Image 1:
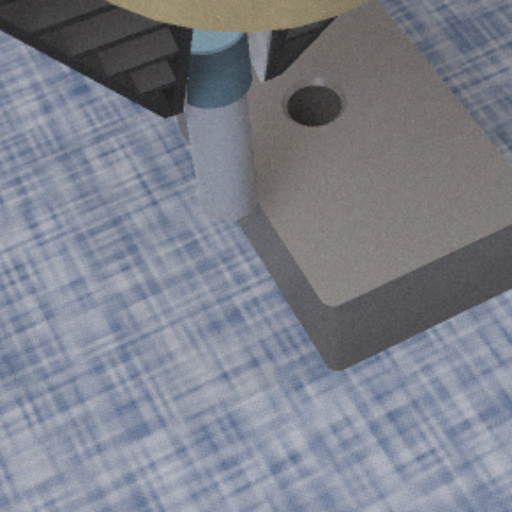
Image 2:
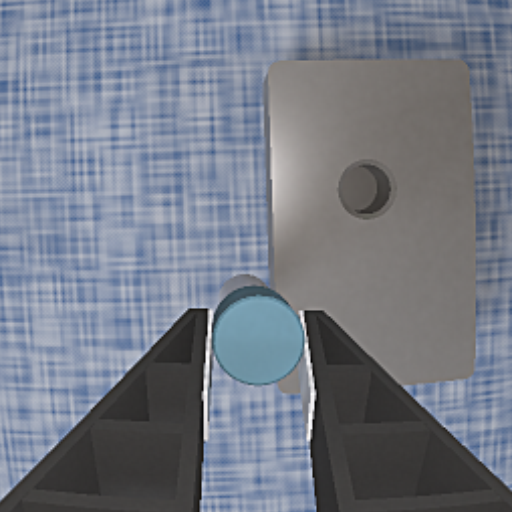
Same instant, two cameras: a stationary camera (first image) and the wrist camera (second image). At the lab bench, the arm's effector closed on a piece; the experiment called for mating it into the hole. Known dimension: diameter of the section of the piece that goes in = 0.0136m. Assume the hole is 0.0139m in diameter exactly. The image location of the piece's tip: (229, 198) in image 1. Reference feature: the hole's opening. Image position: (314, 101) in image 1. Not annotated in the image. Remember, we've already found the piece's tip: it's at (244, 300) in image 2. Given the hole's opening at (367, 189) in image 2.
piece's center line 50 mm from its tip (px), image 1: (206, 37)
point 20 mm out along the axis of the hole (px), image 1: (309, 47)
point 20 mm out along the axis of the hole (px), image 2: (383, 190)
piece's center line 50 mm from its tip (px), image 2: (257, 337)
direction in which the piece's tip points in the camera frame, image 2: [-0.06, 0.09, 0.99]
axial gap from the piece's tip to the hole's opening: 13 mm
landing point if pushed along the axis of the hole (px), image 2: (243, 291)
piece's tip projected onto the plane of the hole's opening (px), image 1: (235, 232)
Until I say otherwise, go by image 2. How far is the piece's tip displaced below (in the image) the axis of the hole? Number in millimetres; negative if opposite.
28
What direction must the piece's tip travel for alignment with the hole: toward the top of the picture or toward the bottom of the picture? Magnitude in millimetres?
up, 28 mm
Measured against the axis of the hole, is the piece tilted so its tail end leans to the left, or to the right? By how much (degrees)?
right, 1°
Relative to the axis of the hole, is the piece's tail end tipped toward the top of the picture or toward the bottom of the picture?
up
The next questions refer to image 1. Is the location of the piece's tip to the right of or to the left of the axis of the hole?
left
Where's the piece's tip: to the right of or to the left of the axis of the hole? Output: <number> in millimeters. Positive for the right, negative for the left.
-23
